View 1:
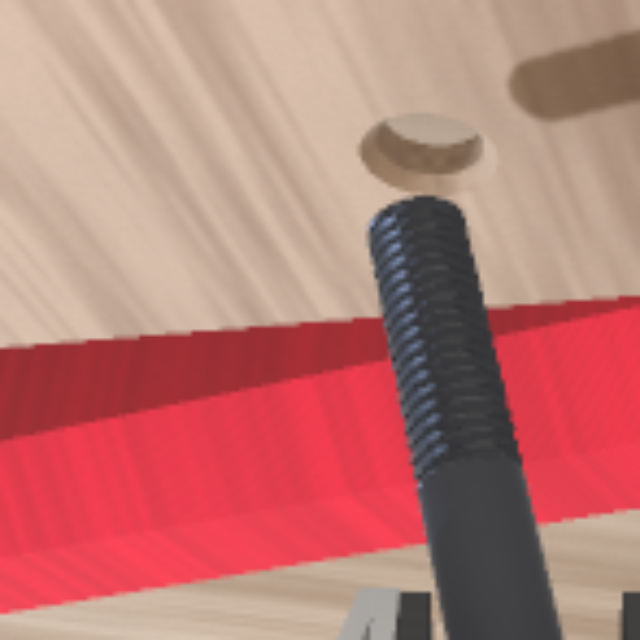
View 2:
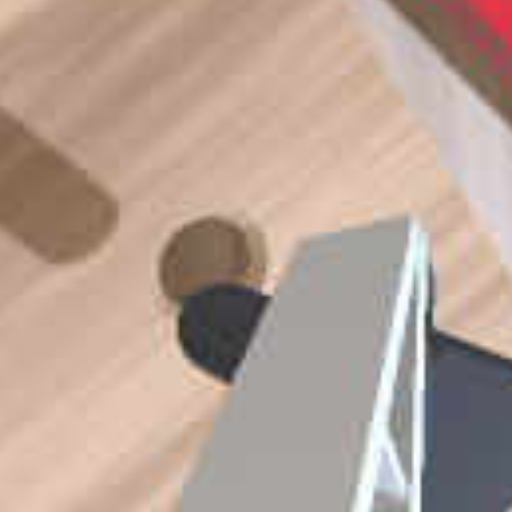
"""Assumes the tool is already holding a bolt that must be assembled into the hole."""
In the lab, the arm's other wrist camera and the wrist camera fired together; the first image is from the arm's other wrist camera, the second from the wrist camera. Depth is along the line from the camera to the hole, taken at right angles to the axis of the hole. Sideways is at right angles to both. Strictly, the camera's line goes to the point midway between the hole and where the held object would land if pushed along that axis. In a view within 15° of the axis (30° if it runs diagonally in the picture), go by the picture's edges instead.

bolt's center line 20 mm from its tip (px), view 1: (463, 445)
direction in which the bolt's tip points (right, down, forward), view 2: [-0.46, -0.11, 0.88]
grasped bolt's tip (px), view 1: (415, 224)
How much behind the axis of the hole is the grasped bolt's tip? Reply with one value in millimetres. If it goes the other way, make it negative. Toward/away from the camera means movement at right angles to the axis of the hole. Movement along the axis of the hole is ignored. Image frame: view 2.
-1
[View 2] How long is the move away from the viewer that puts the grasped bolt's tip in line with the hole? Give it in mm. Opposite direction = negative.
1
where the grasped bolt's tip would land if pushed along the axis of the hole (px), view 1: (425, 129)
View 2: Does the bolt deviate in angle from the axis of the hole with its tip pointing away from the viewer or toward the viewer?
away
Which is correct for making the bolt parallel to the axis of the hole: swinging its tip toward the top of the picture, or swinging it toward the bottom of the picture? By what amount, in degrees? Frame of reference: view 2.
5° up
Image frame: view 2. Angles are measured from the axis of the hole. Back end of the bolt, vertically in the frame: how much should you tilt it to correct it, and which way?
5°, down
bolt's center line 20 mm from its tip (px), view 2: (306, 369)
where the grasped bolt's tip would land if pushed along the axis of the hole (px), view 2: (175, 287)
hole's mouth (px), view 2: (210, 268)
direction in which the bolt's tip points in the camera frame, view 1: [-0.20, -0.79, 0.57]
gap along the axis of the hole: 9 mm
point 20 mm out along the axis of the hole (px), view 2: (317, 354)
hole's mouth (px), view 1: (428, 155)
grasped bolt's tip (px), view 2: (220, 326)
